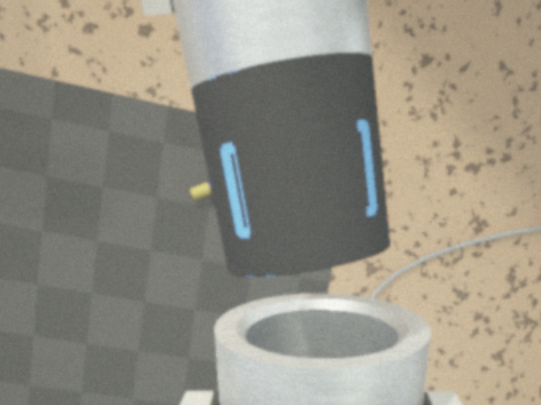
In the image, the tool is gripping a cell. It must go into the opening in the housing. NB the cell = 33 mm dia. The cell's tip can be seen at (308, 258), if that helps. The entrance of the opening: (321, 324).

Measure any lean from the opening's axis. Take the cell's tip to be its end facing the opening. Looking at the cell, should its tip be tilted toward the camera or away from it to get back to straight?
away

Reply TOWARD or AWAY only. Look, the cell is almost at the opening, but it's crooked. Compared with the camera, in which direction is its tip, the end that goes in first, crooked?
TOWARD

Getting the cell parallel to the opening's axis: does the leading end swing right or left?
left

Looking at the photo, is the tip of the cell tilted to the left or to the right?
To the right.

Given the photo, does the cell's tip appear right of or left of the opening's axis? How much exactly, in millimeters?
left, 3.0 mm

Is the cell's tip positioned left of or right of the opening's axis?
left

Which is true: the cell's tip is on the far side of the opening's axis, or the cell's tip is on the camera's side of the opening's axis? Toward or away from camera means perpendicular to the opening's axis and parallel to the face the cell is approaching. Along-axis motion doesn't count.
camera's side

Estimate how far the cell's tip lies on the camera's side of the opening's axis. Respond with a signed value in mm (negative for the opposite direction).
5.3

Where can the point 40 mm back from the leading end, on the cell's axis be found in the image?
(274, 30)

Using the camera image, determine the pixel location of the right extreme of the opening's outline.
(398, 325)

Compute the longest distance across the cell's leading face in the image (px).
164 px

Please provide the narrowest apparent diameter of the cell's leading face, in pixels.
26 px

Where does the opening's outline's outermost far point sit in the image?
(321, 301)

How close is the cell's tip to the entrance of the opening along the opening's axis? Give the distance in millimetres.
16.2 mm

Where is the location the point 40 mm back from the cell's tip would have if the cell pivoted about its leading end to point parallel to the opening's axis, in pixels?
(310, 24)

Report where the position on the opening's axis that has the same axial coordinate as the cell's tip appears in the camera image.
(323, 252)

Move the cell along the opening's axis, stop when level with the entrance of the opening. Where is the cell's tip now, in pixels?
(307, 333)
